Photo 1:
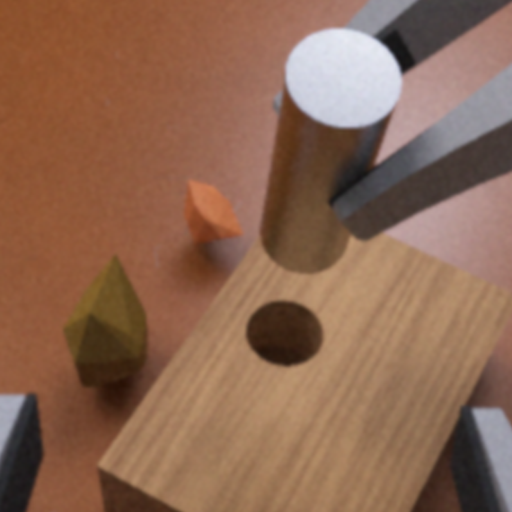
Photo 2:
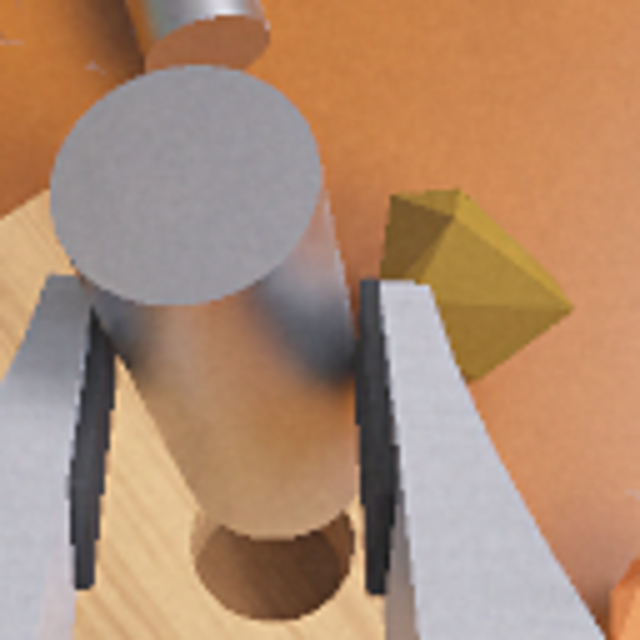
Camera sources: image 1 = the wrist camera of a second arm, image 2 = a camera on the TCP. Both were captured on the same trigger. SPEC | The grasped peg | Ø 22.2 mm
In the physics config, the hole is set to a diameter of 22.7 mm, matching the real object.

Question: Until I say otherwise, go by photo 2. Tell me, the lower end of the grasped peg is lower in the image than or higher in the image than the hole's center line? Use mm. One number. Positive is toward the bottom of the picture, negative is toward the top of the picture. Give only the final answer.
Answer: 0
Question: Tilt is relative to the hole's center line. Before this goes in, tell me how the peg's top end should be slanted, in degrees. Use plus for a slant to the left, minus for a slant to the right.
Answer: -9°
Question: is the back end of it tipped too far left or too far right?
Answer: left
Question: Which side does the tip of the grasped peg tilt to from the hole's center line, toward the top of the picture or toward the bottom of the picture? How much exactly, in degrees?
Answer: down, 4°
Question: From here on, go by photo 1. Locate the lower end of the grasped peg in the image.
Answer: (304, 233)
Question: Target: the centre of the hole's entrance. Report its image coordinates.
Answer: (284, 332)
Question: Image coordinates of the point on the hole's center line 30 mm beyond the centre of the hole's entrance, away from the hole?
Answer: (295, 269)
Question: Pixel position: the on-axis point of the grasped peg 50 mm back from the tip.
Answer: (335, 109)
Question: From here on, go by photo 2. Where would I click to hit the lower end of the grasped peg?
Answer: (276, 444)
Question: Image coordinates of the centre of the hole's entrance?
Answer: (272, 542)
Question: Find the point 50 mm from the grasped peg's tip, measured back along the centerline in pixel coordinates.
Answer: (203, 238)
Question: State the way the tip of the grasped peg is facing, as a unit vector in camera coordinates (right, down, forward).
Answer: [0.14, 0.43, 0.89]
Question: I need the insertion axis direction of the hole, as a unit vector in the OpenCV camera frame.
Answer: [-0.01, 0.37, 0.93]
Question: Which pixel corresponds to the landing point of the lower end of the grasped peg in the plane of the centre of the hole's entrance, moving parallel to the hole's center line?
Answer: (266, 542)
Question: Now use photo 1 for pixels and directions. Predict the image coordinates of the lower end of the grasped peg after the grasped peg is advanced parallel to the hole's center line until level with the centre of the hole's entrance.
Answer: (286, 335)
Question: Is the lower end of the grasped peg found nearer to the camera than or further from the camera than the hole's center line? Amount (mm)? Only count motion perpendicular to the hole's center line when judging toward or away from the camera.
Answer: nearer, 1 mm
